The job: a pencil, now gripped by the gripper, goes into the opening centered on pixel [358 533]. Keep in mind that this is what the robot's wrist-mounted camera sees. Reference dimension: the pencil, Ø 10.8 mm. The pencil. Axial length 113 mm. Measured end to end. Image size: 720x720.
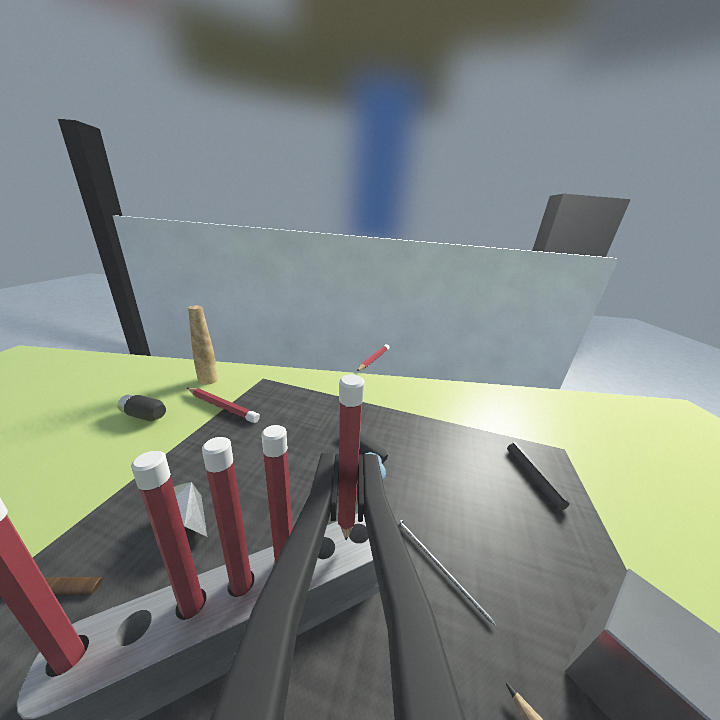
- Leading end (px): [346, 539]
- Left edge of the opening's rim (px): [348, 532]
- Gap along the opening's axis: 0.59 cm
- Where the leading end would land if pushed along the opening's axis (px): [345, 545]
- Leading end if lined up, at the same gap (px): [359, 526]

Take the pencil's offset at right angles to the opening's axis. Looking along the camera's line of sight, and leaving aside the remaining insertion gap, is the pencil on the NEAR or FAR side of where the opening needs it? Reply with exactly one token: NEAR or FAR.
NEAR

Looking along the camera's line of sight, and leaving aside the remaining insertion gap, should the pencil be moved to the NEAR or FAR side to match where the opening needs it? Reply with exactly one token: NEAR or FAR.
FAR

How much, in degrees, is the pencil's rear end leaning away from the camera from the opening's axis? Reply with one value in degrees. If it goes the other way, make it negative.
-4.6

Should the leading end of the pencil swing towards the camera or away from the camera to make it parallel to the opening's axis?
Towards
